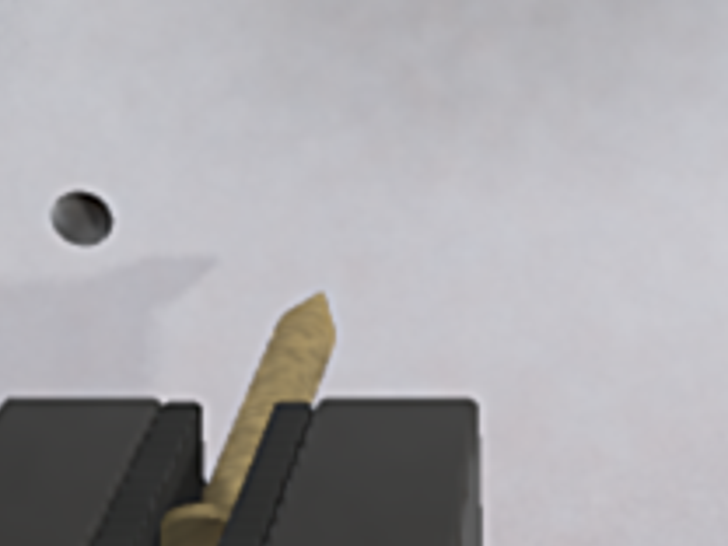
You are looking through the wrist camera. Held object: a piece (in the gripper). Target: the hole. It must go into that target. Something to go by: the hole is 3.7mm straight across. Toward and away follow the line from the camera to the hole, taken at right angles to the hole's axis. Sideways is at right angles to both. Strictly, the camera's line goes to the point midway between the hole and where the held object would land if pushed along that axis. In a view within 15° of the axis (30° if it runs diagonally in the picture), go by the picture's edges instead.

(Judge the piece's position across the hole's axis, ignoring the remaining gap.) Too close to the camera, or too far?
Too close.
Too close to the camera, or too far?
Too close.
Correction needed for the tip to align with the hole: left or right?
Left
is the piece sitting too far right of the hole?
yes
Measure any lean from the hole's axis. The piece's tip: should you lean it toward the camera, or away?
toward
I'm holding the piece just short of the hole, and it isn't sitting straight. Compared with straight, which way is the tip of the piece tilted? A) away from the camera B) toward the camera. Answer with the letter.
A
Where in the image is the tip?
(321,295)
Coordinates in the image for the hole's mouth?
(81,218)
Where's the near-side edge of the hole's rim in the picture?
(93,193)
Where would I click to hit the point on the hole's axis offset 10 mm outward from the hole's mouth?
(28,312)
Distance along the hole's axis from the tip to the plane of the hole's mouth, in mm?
11.4 mm
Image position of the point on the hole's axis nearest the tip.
(20,326)
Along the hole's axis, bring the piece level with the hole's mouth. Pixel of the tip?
(361,189)
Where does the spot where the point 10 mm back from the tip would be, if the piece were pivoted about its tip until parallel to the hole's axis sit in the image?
(280,402)
